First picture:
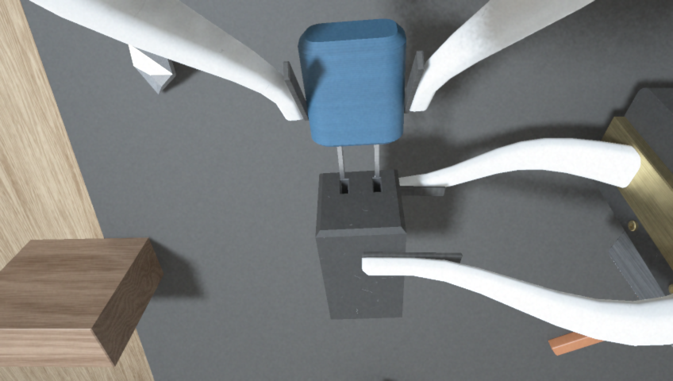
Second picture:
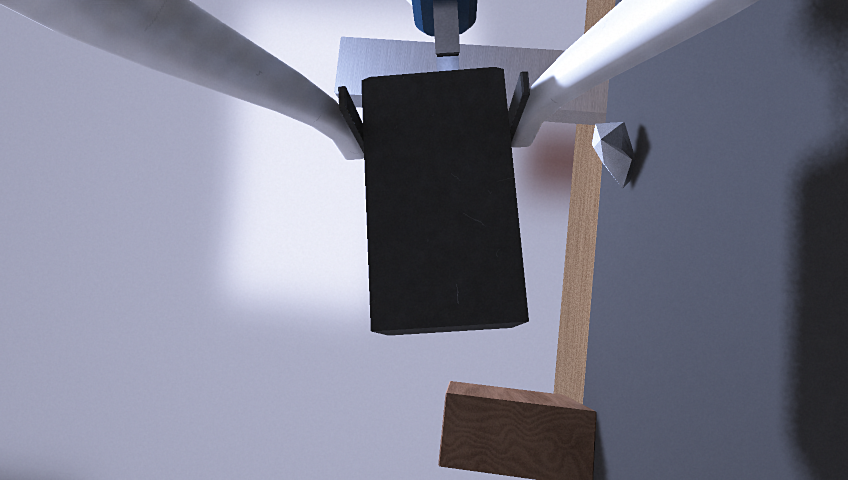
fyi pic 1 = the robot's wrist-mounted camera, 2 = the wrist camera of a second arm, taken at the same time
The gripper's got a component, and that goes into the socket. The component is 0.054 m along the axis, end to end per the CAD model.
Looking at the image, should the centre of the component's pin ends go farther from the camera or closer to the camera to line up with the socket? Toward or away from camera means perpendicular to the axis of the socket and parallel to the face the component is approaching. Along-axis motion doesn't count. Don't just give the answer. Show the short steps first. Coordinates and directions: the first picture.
The first picture: tip at (359, 173), socket at (360, 185)
The second picture: tip at (448, 68), socket at (459, 96)
Let g be the gap along the axis, d the offset away from the first picture's camera, and s the offset to the right in the first picture
s ≈ -0.1 mm
In the first picture it looks 4.3 mm out along the axis: 0.72 g + 0.69 d = 4.3
In the second picture it looks -2.4 mm across the axis (right is positive): 1.0 d + 0.07 s = -2.4
Solving: g = 8.3 mm, d = -2.4 mm
=> farther
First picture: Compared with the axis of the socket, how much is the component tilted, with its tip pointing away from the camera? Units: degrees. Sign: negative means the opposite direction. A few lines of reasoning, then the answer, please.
Tip at (359, 173)
50 mm back along its center line: (351, 43)
If it were straight, that would be at (351, 45)
The difference has a component of 1.6 px farther from the camera
At about 1.57 px/mm, that's 1.6 / 1.57 = 1.0 mm
Its back end leans asin(1.0 / 50) = 1° that way, so its tip points closer to the camera
=> -1
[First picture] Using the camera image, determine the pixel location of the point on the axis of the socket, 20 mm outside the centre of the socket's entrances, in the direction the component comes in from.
(358, 144)
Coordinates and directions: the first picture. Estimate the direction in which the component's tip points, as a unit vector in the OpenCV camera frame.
[0.08, 0.73, 0.68]
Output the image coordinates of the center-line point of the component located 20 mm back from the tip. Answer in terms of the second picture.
(444, 2)
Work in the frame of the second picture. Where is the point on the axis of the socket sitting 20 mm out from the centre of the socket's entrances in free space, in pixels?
(454, 28)
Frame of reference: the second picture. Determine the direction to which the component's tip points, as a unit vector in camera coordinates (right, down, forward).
[0.04, 0.98, -0.21]
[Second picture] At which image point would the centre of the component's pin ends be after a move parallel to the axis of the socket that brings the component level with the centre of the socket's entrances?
(450, 97)
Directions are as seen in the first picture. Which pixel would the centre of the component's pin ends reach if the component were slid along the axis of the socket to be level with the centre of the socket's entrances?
(360, 189)
